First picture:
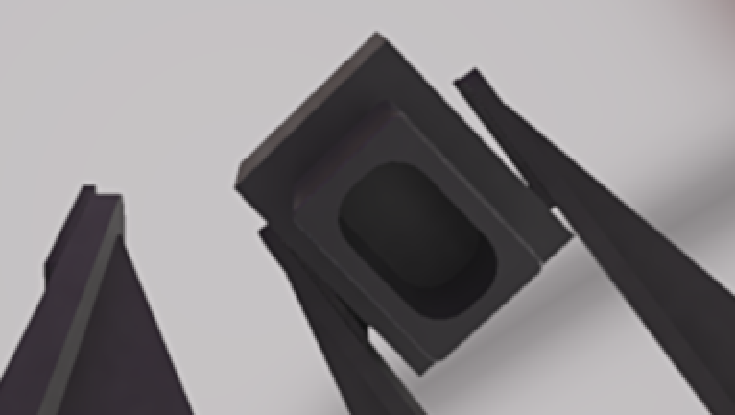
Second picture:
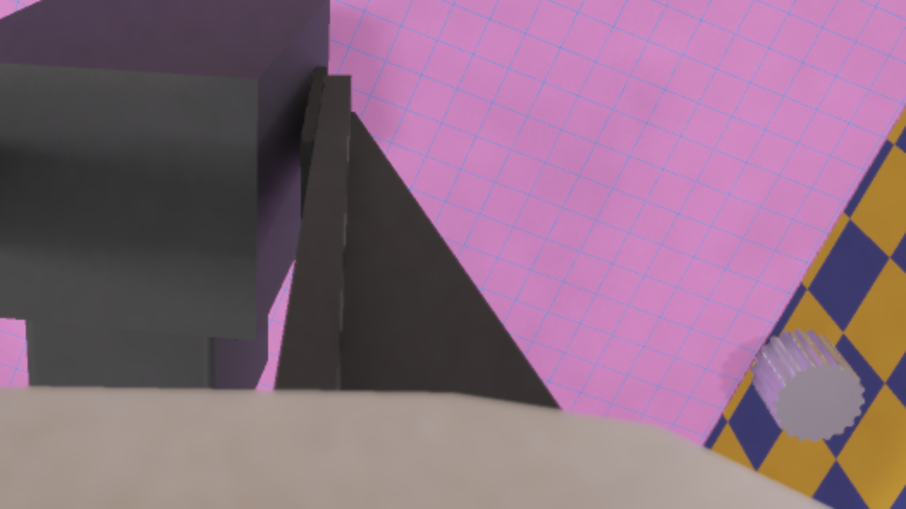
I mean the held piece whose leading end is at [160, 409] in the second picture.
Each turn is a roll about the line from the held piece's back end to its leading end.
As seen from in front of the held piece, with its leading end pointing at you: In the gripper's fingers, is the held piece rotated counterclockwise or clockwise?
Counterclockwise
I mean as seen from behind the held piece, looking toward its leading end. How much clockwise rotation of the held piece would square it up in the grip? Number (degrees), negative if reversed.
-6.7
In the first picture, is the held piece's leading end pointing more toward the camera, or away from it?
Toward
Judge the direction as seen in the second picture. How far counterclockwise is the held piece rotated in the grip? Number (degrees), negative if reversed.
-6.7
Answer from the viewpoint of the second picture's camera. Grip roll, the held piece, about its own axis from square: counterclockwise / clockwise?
Clockwise
